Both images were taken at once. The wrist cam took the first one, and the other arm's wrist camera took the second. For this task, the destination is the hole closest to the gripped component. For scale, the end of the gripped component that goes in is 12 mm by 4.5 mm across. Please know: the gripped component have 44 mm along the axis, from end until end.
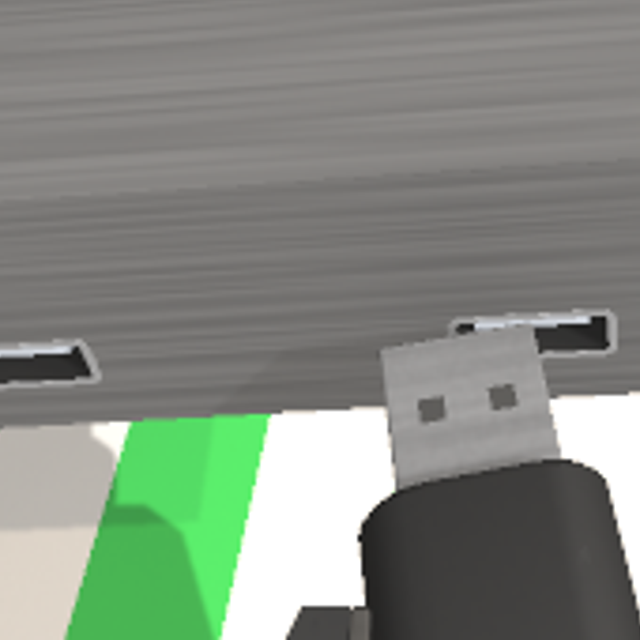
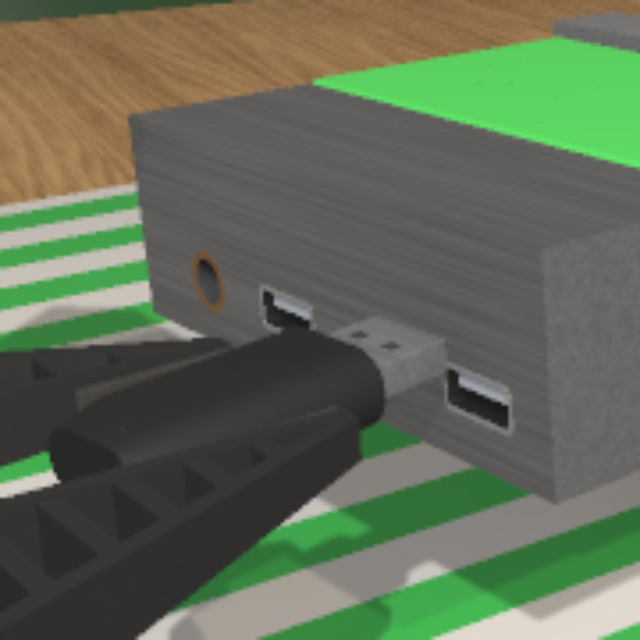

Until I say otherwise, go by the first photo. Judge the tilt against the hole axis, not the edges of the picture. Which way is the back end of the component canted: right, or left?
It's canted right.
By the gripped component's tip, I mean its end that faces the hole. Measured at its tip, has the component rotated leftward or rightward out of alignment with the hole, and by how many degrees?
Leftward, 10°
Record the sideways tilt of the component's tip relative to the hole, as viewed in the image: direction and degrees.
Left, 10°
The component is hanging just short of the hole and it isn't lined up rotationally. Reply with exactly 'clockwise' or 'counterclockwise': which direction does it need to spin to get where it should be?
counterclockwise
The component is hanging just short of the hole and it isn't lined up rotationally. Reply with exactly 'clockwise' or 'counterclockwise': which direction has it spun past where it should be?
clockwise
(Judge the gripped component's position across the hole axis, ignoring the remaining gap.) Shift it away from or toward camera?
Away
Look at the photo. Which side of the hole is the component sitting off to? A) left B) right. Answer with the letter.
A
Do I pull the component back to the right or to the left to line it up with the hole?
right
